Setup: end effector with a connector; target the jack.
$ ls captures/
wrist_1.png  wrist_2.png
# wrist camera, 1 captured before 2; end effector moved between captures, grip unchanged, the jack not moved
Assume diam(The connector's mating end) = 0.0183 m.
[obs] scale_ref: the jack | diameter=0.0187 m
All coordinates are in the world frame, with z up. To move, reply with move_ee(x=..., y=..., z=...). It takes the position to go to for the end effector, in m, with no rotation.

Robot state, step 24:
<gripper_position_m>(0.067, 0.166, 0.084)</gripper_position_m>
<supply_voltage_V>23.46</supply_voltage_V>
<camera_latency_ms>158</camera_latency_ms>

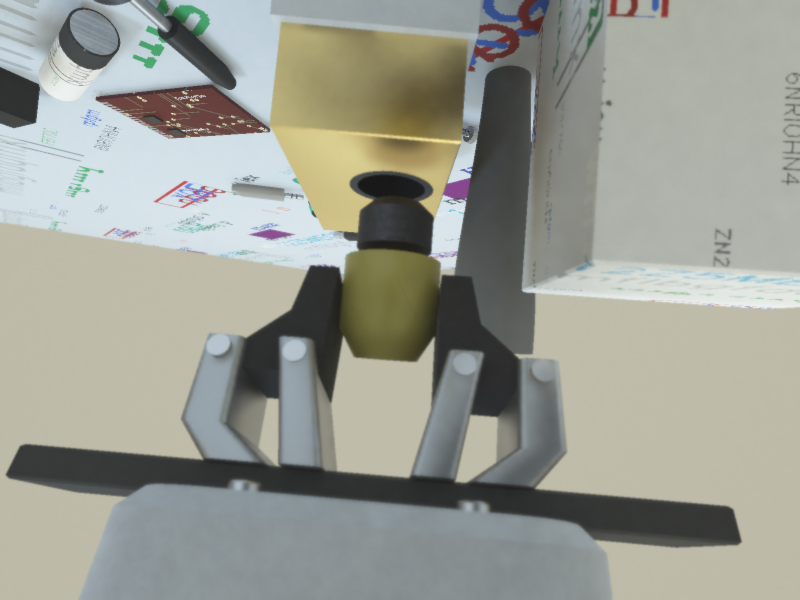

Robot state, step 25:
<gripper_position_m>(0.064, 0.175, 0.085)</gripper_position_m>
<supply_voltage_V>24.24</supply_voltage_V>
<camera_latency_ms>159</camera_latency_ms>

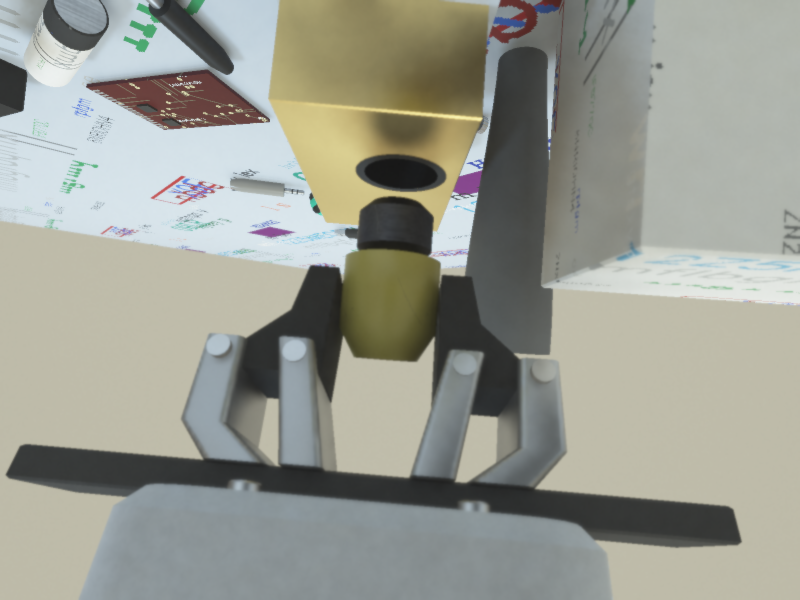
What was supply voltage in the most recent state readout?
24.24 V
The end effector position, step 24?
(0.067, 0.166, 0.084)
